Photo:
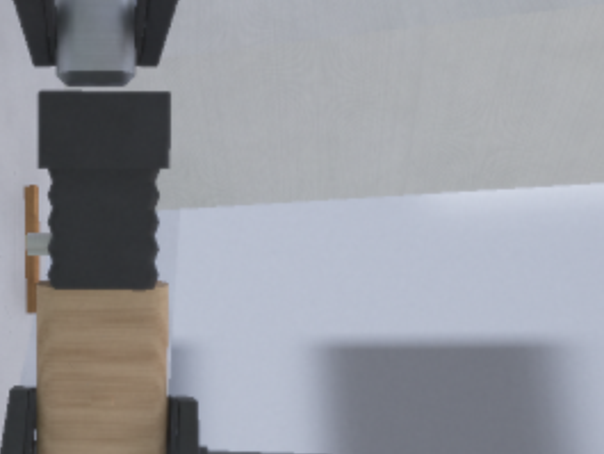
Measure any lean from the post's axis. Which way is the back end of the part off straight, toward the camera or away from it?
Away from the camera, by 6°.
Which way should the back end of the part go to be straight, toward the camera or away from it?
Toward the camera, by 6°.
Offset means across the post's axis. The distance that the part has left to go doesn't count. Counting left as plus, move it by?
1.9 mm
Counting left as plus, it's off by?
-1.9 mm
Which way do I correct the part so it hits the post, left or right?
left
